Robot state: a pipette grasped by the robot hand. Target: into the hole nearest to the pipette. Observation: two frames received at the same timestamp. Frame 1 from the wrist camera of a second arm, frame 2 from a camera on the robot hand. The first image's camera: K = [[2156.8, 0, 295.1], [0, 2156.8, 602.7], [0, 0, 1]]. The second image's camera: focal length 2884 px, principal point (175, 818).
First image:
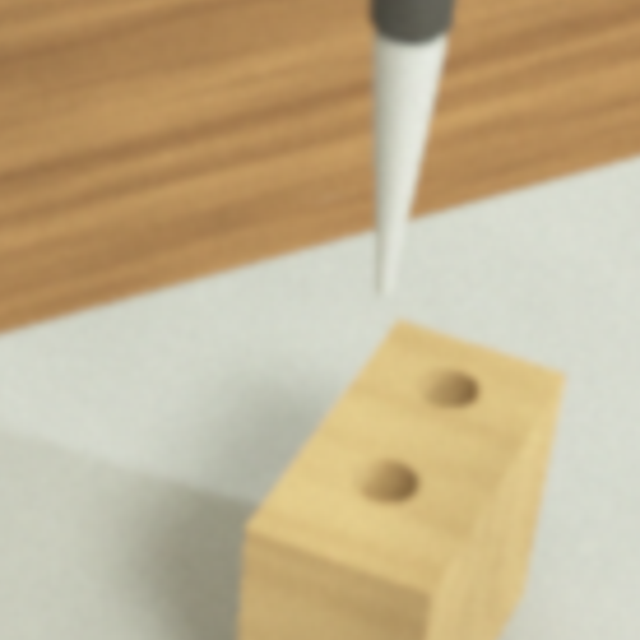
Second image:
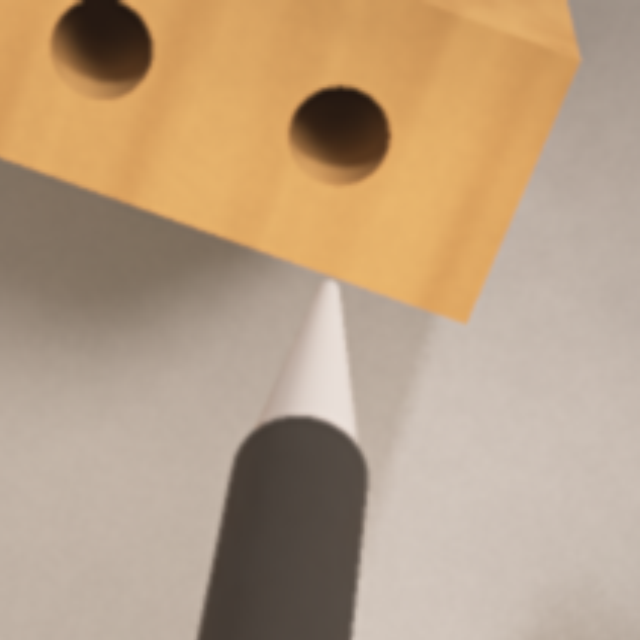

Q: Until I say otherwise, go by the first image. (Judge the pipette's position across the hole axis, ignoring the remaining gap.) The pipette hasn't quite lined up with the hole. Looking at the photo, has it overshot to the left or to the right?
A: It has overshot to the left.
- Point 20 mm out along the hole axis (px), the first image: (407, 313)
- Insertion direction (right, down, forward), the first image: [-0.07, 0.71, 0.70]
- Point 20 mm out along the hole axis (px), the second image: (338, 241)
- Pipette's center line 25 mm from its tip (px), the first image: (409, 35)
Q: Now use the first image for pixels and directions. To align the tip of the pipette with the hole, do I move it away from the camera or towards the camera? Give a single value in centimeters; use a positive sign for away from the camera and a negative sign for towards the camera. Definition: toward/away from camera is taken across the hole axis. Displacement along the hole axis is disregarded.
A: -0.04
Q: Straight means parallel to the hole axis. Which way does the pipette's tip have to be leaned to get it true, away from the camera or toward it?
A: Away
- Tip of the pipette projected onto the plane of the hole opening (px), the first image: (361, 474)
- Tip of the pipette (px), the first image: (382, 292)
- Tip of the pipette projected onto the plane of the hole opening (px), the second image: (330, 171)
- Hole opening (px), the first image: (385, 480)
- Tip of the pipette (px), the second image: (328, 290)
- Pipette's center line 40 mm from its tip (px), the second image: (280, 601)
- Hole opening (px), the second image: (339, 136)
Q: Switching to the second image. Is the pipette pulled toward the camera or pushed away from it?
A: pushed
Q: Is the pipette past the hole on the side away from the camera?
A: Yes
